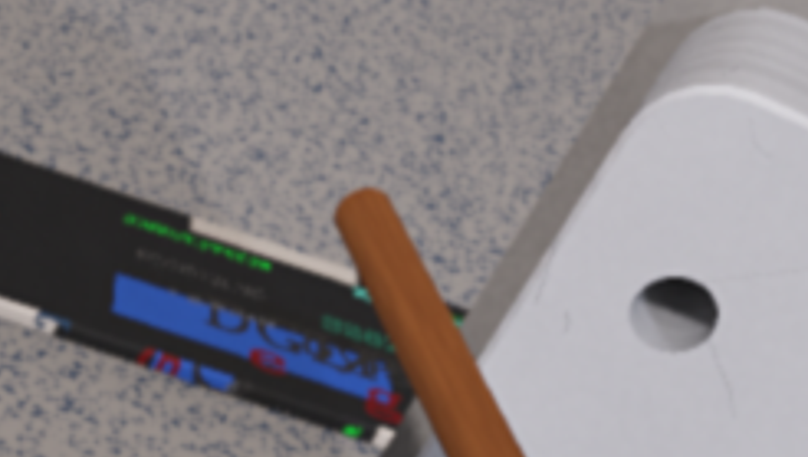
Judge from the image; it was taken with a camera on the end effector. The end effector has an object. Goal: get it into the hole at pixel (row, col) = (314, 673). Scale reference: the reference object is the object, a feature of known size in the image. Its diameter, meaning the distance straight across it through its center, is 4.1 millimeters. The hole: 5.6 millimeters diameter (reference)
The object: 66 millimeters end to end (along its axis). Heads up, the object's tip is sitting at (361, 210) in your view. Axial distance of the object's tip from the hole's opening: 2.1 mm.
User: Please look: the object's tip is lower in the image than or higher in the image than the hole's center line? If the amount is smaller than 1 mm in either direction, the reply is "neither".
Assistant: Higher
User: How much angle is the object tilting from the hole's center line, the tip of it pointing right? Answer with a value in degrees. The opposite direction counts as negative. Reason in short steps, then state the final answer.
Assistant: Tip at (361, 210)
20 mm back along its center line: (441, 368)
If it were straight, that would be at (275, 309)
The difference has a component of 165.0 px right
At about 16.01 px/mm, that's 165.0 / 16.01 = 10.3 mm
Its rear end leans asin(10.3 / 20) = 31° that way, so its tip points left
Answer: -31
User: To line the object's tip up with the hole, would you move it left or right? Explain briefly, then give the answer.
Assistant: Tip at (361, 210), hole at (673, 314)
Gap along the axis ≈ 2.1 mm
Pushed straight in, it lands at (369, 201)
Its miss has a component of 322.7 px left
Scale that way ≈ 15.06 px/mm
Offset = 322.7 / 15.06 = 21.4 mm
Answer: Right
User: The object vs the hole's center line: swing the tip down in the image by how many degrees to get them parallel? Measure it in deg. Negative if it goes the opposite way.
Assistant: +8
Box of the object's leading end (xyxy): [332, 185, 390, 235]
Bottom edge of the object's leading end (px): (355, 235)
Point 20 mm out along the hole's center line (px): (618, 430)
